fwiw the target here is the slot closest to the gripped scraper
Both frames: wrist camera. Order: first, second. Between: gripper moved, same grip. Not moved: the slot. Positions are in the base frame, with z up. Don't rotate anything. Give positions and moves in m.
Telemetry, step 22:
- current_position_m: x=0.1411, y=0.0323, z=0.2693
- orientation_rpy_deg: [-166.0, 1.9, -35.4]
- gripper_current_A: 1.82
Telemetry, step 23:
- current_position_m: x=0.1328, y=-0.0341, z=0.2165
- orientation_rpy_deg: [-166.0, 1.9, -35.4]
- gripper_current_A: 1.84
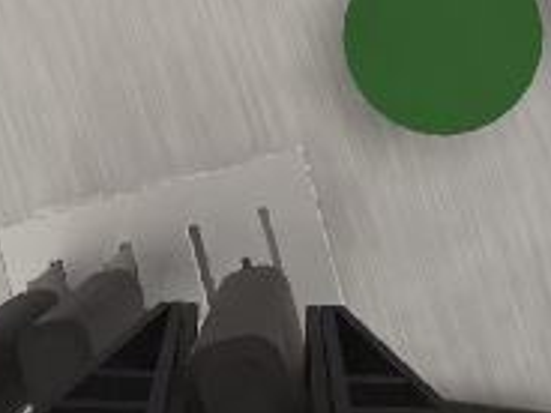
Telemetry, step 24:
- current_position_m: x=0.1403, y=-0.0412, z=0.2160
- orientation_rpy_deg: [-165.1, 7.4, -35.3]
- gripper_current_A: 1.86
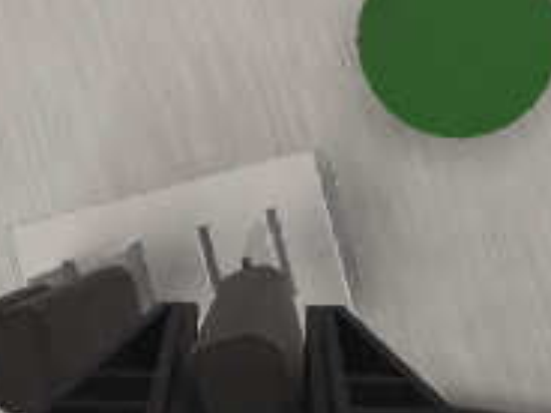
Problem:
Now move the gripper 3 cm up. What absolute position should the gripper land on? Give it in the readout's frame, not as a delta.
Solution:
x=0.1403, y=-0.0412, z=0.2460

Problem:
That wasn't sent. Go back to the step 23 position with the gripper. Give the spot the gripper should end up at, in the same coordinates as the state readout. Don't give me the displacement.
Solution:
x=0.1328, y=-0.0341, z=0.2165
